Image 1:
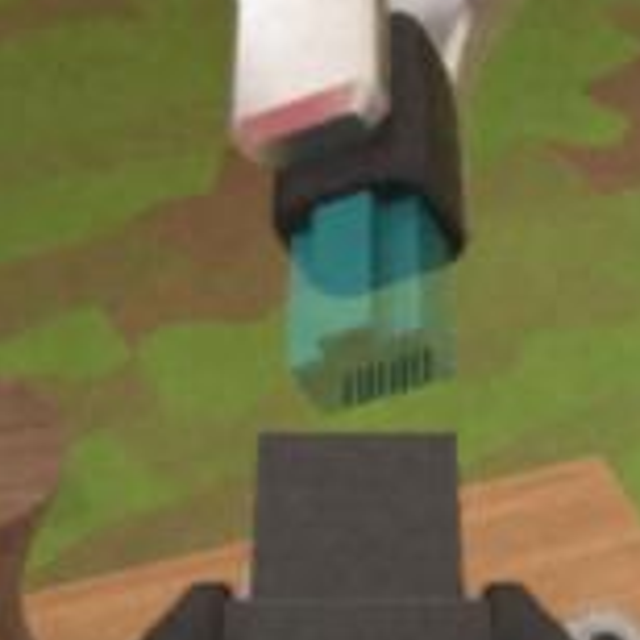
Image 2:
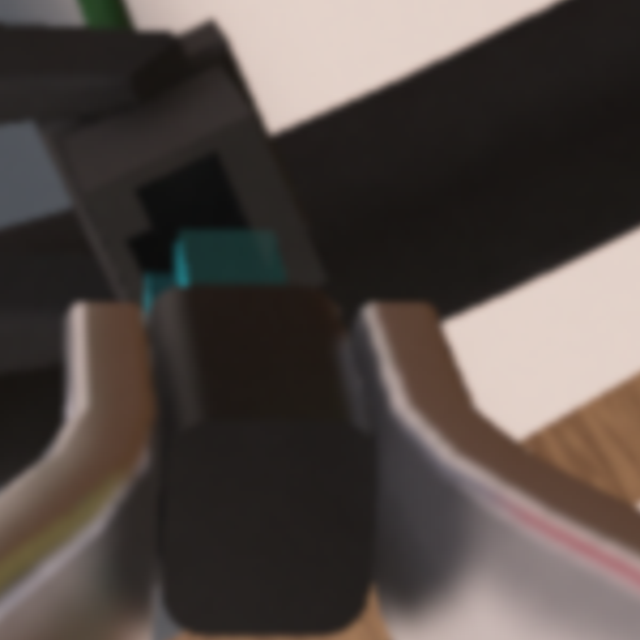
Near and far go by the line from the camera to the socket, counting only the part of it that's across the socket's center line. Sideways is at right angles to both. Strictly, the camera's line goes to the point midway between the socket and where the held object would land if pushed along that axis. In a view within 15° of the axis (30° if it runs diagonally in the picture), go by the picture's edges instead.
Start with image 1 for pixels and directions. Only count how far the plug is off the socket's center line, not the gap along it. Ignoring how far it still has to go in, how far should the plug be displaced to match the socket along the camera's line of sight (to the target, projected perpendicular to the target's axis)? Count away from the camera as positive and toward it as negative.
+1.1 mm

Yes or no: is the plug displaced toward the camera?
Yes

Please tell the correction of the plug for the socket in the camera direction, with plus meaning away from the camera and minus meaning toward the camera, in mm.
+1.1 mm

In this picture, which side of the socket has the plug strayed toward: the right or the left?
It has strayed toward the right.

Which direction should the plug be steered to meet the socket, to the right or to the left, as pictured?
It should be steered to the left.

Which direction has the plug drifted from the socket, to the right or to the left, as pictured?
It has drifted to the right.

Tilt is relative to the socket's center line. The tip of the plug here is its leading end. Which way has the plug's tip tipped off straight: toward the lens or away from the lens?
Away from the lens, by 5°.
